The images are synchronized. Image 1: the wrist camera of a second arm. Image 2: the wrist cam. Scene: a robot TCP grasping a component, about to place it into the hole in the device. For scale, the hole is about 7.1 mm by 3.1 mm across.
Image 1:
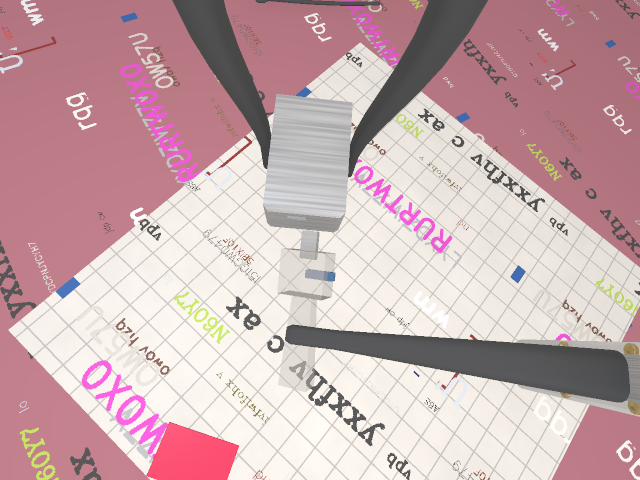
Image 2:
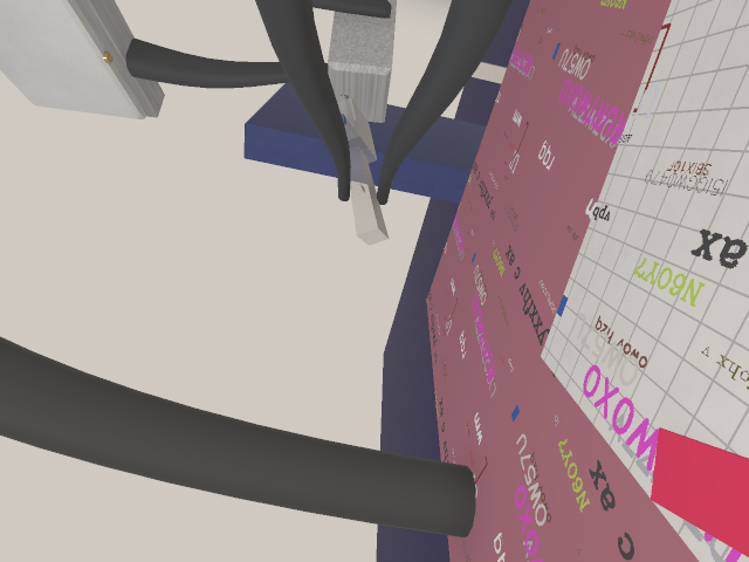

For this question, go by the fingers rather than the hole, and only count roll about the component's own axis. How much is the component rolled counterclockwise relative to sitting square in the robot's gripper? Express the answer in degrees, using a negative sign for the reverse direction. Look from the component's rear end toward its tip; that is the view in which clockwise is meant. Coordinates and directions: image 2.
25
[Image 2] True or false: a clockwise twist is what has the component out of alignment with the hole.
False
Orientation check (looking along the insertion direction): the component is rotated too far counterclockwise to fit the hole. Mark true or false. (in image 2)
True
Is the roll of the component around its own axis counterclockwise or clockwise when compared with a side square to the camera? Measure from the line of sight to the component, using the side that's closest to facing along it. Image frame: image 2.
Counterclockwise
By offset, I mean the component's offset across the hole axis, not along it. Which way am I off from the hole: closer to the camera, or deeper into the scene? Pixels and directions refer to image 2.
Closer to the camera.
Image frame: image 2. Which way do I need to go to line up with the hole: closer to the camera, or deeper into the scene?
Deeper into the scene.
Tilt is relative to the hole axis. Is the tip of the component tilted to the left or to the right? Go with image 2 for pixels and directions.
The tip is tilted to the left.
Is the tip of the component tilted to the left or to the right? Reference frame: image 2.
The tip is tilted to the left.
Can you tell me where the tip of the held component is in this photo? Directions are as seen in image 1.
(310, 231)
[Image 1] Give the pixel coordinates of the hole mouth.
(296, 217)
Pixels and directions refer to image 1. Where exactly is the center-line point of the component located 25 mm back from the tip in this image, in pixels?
(304, 296)
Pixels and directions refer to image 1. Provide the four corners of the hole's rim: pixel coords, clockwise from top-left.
(287, 215), (306, 217), (305, 219), (287, 218)
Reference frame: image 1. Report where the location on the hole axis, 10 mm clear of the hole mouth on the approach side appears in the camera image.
(294, 243)
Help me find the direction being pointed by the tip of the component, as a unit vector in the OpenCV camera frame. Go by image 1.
[0.09, -1.00, -0.01]
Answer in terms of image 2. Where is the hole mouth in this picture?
(344, 101)
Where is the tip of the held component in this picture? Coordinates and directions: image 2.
(344, 100)
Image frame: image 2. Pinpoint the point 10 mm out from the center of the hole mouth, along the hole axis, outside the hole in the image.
(342, 121)
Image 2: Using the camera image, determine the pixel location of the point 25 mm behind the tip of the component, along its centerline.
(356, 155)
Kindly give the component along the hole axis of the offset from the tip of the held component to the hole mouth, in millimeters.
4.6
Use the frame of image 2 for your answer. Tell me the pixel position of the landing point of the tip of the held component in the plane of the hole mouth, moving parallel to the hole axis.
(345, 91)
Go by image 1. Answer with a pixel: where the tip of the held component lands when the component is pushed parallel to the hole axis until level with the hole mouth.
(311, 219)
